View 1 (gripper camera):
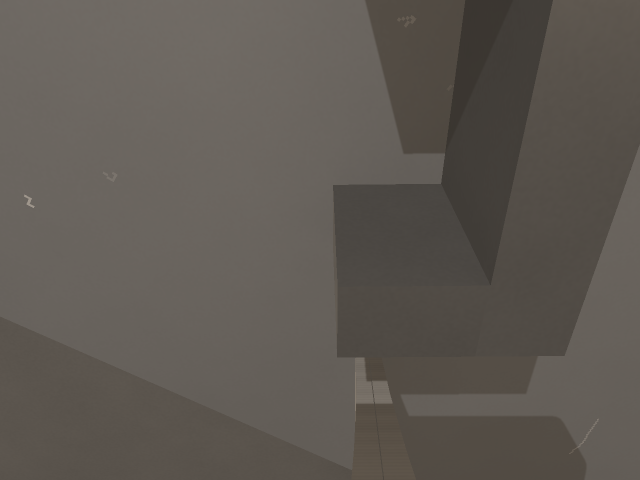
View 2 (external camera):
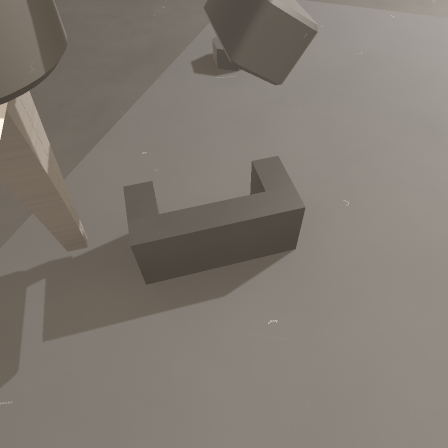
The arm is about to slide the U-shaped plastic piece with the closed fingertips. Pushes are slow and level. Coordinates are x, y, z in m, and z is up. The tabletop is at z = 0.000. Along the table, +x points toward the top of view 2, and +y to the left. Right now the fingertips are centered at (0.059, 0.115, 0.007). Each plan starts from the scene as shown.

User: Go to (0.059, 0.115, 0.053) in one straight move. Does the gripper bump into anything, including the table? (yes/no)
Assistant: no

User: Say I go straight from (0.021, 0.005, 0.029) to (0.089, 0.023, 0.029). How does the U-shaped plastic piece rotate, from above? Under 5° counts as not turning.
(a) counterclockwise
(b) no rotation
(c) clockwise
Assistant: a

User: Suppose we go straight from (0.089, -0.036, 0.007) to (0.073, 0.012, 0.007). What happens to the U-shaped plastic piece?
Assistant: It slides along with almost no turn.

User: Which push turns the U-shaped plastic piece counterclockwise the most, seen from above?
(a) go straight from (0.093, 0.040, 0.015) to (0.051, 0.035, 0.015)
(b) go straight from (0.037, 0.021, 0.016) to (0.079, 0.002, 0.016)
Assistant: (b)

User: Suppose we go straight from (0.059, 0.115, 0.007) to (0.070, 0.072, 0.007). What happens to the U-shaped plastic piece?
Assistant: It slides, and turns clockwise by about 5° (seen from above).

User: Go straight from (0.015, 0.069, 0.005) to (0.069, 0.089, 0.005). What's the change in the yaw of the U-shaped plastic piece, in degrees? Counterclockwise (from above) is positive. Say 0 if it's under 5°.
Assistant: -32

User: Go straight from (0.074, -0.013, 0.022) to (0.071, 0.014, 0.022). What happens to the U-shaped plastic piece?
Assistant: It slides along with almost no turn.

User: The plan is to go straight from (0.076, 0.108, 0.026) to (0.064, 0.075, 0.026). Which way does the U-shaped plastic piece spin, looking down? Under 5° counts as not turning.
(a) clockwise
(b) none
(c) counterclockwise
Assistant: b

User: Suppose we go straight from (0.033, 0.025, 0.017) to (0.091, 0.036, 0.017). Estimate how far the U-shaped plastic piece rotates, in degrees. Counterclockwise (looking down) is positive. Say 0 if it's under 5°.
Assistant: 43

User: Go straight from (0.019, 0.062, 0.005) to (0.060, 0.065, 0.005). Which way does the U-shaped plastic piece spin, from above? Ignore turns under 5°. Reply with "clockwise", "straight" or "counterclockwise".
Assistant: clockwise

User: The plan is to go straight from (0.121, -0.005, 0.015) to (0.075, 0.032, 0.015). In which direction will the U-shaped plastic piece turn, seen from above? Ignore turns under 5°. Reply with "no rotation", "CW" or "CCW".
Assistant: CW

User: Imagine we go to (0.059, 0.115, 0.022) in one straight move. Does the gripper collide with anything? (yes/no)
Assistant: no
